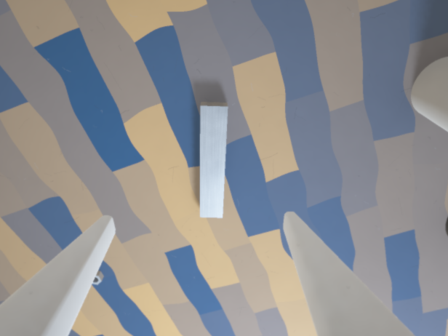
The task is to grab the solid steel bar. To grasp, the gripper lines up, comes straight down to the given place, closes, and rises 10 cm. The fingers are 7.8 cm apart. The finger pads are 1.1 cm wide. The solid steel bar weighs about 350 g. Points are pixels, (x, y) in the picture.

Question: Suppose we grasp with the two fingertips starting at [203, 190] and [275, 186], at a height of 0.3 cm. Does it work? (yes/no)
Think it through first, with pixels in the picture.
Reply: Way in: a finger hits the solid steel bar at [200, 192].
Answer: no
